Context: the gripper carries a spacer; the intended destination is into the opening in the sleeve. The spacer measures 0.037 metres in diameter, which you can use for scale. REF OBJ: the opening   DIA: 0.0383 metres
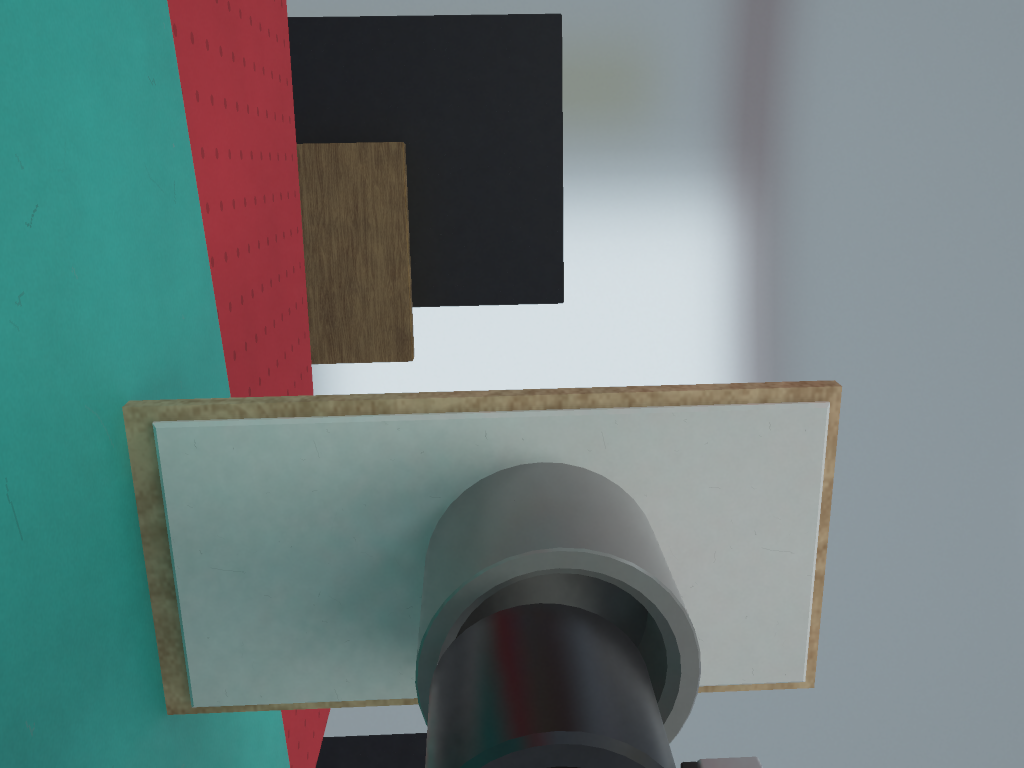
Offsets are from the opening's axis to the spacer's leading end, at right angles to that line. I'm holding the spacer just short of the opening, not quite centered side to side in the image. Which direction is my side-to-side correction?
Rightward.
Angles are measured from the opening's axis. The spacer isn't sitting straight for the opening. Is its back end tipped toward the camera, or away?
Away
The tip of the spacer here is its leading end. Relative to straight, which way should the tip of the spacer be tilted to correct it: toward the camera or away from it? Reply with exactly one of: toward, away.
away
